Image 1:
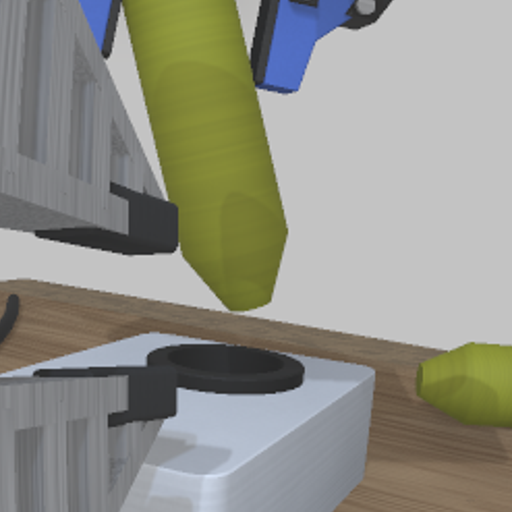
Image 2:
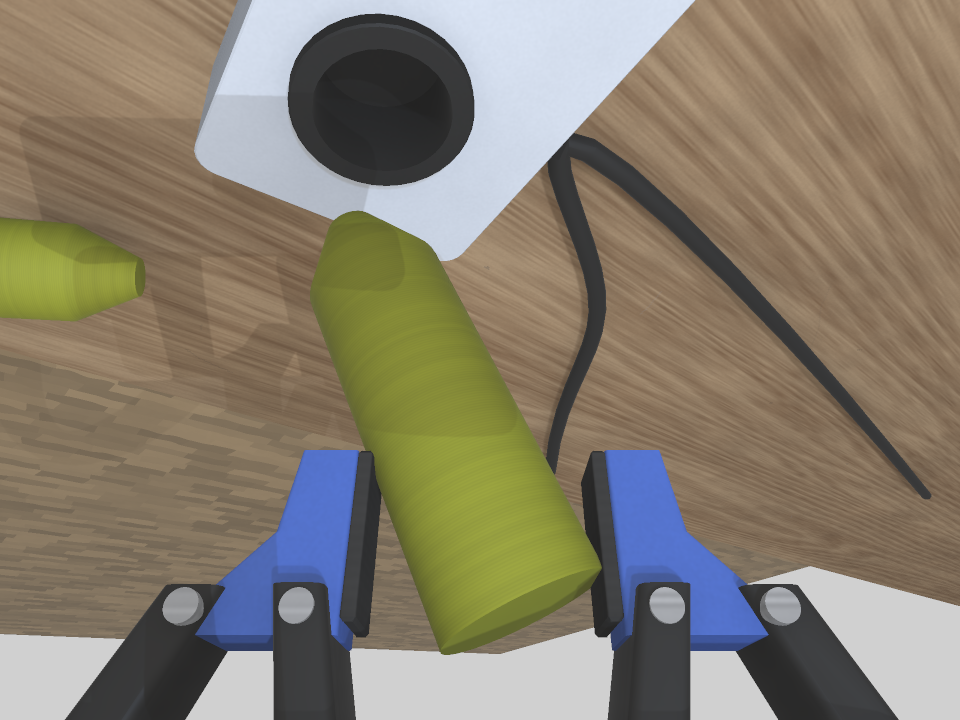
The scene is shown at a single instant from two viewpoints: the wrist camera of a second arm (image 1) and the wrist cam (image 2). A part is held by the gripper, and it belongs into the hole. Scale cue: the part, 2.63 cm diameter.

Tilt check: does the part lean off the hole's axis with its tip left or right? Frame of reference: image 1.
right
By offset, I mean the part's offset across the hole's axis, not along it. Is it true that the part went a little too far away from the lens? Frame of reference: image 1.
Yes
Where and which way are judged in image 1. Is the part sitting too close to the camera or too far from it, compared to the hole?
Too far
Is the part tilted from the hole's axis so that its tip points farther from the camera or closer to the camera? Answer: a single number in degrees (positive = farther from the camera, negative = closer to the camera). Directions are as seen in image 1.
3
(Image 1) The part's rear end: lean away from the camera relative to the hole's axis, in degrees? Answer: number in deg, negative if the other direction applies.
-3
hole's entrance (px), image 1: (225, 359)
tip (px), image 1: (250, 305)
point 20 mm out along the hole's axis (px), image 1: (232, 270)
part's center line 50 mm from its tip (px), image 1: (202, 105)
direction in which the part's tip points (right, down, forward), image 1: [0.22, 0.94, 0.26]
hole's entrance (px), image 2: (383, 115)
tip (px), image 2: (352, 230)
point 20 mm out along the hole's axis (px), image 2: (385, 186)
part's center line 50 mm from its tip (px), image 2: (441, 427)
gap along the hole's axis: 9.2 mm
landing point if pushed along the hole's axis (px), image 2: (352, 200)
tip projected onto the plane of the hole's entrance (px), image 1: (247, 342)
